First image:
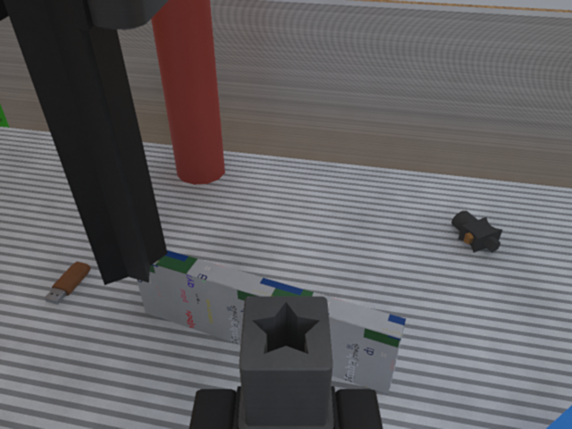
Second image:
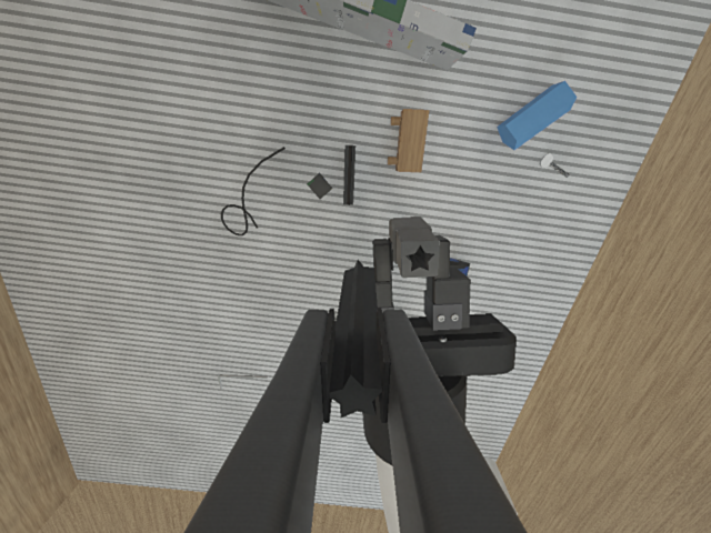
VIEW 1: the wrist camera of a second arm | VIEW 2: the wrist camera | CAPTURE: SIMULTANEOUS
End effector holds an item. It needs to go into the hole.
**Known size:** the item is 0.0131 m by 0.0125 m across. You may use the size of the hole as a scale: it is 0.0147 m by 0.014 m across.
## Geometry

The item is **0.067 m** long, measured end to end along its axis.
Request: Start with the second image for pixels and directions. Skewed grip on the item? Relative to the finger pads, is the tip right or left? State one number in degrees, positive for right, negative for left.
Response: 2

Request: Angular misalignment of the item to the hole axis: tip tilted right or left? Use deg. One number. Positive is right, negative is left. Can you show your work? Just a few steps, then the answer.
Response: Tip at (359, 273)
50 mm back along its center line: (357, 347)
If it were straight, that would be at (359, 346)
The difference has a component of 3.2 px left
At about 3.6 px/mm, that's 3.2 / 3.6 = 0.9 mm
Its rear end leans asin(0.9 / 50) = 1° that way, so its tip points right
Answer: 1

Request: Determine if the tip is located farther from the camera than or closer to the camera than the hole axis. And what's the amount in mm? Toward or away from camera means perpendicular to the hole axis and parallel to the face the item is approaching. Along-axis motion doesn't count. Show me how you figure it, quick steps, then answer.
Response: The second image: tip at (359, 273), hole at (420, 259)
The first image: tip at (132, 263), hole at (285, 329)
Let g be the gap along the axis, d the offset away from the second image's camera, and s the offset to the right in the second image
s ≈ -28.4 mm
In the second image it looks -7.1 mm out along the axis: 0.4 g + 0.89 d + 0.23 s = -7.1
In the first image it looks 12.5 mm out along the axis: 0.63 g - 0.76 d + 0.18 s = 12.5
Solving: g = 17.6 mm, d = -8.6 mm
Answer: Closer, 8.6 mm
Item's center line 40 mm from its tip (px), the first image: (72, 60)
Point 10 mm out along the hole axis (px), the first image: (285, 296)
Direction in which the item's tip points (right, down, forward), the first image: [0.02, 0.78, 0.62]
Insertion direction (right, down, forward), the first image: [0.00, 0.79, 0.62]
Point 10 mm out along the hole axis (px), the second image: (424, 267)
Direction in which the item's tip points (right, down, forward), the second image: [0.03, -0.39, 0.92]
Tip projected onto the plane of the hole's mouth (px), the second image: (359, 259)
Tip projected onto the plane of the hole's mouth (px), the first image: (147, 321)

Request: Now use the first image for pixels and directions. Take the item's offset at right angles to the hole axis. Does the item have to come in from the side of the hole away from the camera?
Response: Yes

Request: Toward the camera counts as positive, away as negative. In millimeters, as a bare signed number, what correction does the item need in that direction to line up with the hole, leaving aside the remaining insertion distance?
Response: 8.3
